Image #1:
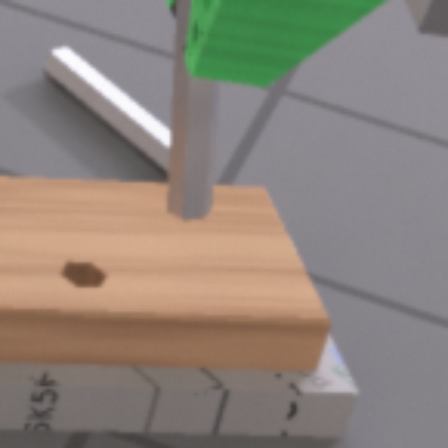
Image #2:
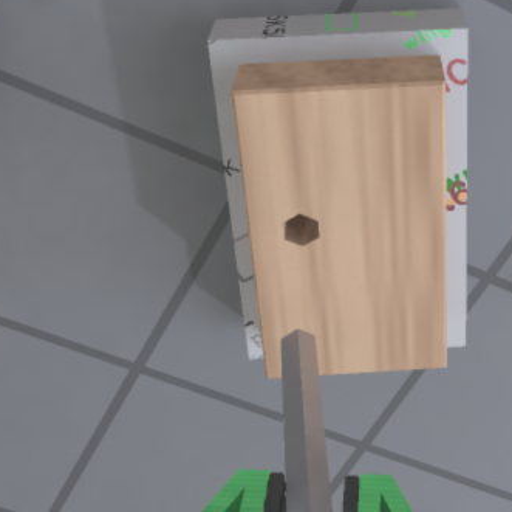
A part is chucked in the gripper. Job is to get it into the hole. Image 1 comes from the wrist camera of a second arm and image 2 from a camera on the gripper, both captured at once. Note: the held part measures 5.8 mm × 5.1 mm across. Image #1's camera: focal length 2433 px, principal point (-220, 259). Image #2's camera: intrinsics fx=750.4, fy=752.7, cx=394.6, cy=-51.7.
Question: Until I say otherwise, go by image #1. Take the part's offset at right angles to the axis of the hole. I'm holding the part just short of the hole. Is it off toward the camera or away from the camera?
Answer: It's off away from the camera.

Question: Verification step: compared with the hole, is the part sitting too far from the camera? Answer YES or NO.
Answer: YES

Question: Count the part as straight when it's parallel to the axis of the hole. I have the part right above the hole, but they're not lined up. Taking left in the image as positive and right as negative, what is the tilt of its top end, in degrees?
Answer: 10°

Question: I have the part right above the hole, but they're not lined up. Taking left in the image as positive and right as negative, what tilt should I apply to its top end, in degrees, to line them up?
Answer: -10°

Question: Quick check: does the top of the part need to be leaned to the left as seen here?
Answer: No.

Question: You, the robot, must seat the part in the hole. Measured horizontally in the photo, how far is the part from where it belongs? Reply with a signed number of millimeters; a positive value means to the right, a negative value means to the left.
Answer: +11.0 mm

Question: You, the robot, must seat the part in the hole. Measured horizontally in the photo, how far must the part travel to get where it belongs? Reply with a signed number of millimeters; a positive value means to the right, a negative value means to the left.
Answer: -11.0 mm

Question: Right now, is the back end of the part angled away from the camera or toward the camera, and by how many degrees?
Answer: Away from the camera, 4 degrees

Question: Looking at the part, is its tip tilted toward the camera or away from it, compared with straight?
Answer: toward
